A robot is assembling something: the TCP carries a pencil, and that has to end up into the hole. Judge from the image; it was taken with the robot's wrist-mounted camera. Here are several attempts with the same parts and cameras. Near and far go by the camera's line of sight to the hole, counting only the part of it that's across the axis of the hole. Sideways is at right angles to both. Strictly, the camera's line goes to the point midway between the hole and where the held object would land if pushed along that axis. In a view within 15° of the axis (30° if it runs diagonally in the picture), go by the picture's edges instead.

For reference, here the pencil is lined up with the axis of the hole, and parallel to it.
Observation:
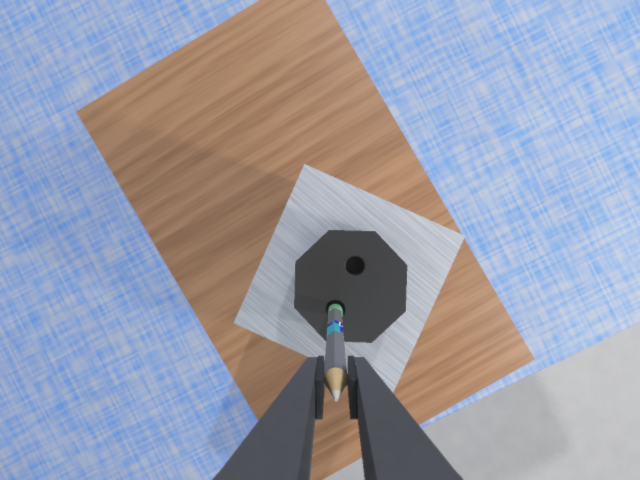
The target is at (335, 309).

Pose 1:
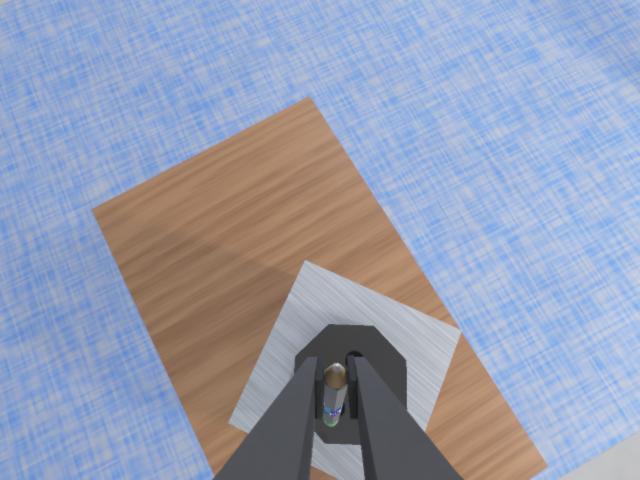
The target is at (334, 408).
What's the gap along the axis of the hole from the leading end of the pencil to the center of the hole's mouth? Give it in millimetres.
Unclear from nearly end-on: about 5 to 27 mm. A look from the side would settle it.

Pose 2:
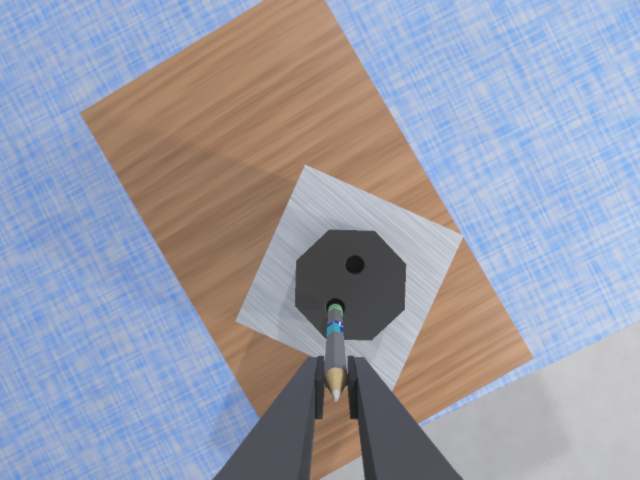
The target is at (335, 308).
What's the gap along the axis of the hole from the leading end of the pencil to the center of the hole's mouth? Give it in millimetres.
Unclear from nearly end-on: about 0 to 21 mm. A look from the side would settle it.

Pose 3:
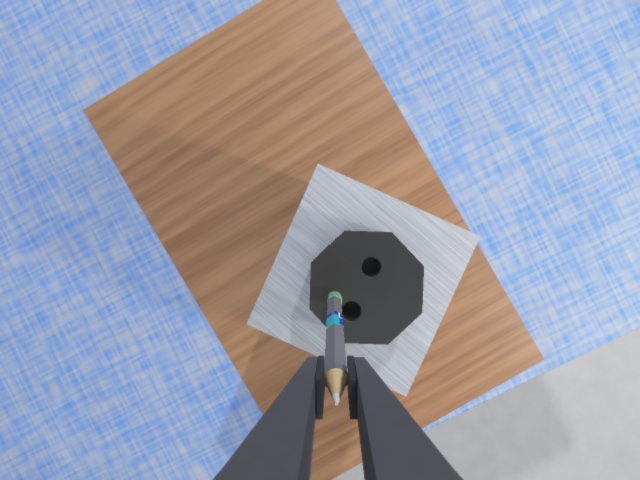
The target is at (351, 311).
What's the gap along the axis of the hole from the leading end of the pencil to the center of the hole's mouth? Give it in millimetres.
Unclear from nearly end-on: about 0 to 16 mm. A look from the side would settle it.

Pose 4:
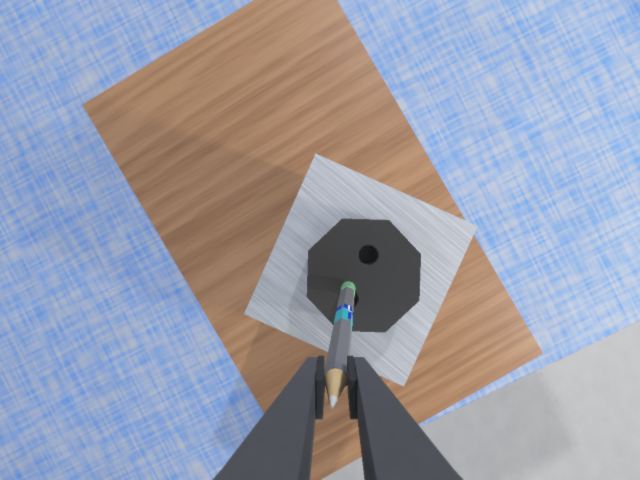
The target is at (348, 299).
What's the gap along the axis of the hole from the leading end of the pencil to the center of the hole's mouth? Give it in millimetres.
Unclear from nearly end-on: about 0 to 17 mm. A look from the side would settle it.

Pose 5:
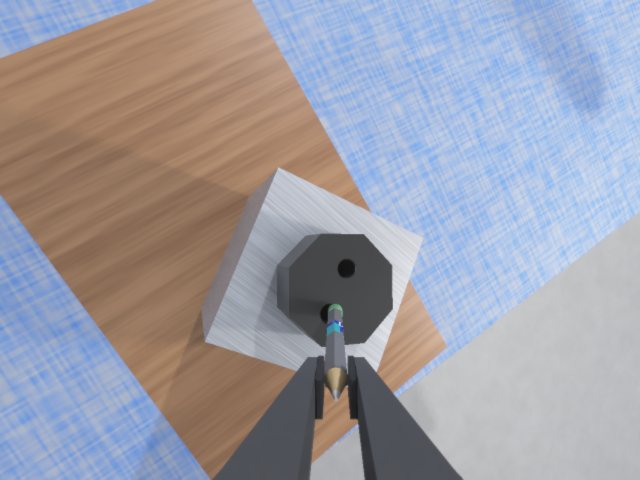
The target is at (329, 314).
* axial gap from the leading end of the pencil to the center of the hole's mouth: 1 mm

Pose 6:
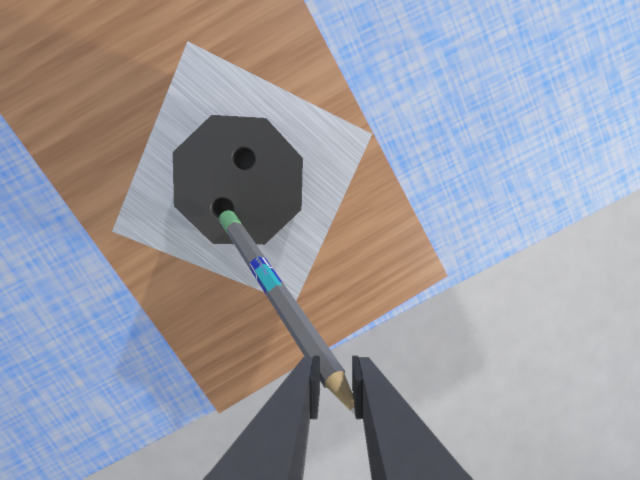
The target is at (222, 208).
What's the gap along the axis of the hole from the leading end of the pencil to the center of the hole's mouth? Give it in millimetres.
Unclear from nearly end-on: about 3 to 23 mm. A look from the side would settle it.

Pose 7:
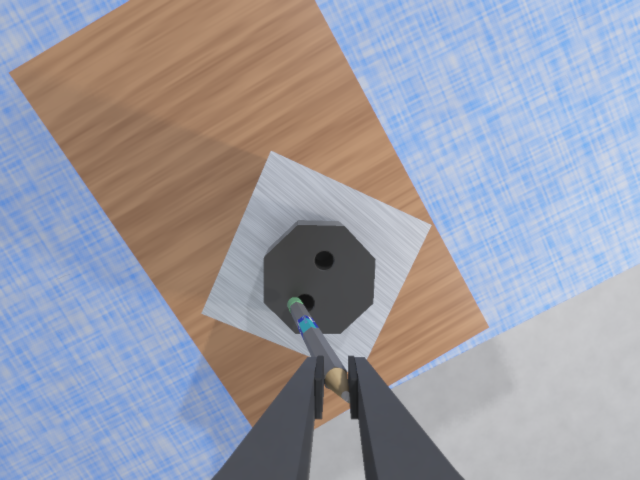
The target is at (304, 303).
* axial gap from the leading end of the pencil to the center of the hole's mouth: 6 mm
